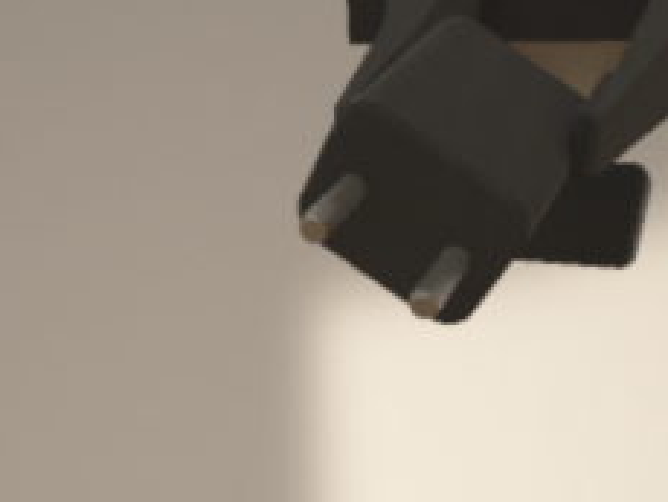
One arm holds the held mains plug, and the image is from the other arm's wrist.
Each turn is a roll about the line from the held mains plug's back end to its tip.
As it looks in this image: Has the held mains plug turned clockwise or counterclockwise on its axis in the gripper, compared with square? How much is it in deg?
31° clockwise
